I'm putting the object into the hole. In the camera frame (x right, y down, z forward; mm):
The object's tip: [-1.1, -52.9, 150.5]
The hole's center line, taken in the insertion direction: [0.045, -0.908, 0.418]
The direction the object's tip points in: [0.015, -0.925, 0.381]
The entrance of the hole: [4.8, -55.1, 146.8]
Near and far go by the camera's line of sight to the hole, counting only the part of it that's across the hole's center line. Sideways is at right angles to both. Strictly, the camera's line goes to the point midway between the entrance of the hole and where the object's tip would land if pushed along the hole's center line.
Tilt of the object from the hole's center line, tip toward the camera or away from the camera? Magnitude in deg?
toward, 2 degrees

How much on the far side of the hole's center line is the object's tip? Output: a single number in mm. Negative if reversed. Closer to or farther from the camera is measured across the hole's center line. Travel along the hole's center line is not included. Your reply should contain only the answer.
4.4

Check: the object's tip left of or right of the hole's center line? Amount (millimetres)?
left, 5.8 mm
